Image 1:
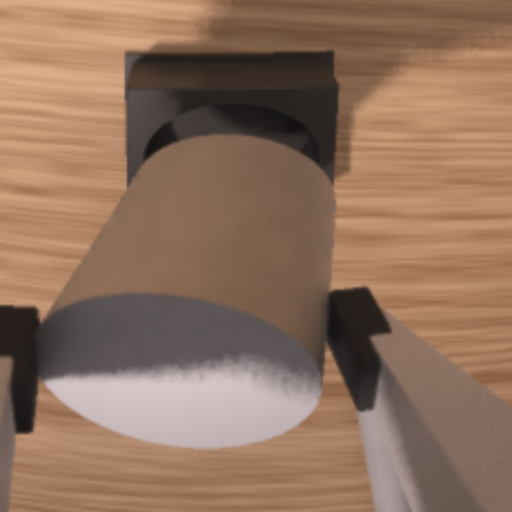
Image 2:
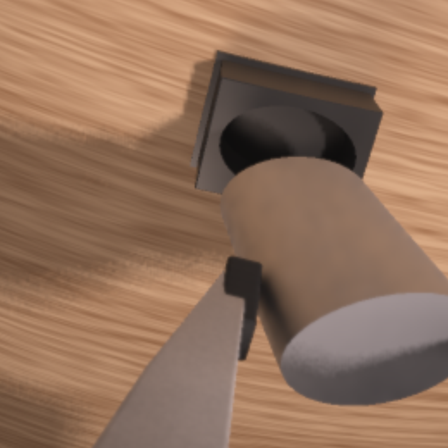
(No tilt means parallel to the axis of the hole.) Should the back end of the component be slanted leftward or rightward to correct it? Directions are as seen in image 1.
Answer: It should be slanted rightward.
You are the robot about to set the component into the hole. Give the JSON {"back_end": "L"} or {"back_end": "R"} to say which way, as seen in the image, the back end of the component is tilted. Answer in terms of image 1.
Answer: {"back_end": "L"}
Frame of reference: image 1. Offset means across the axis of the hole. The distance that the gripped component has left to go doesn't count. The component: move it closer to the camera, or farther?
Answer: Farther
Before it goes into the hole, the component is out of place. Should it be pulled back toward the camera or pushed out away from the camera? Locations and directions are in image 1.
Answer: Pushed out
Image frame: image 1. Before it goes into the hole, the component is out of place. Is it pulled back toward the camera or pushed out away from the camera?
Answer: Pulled back
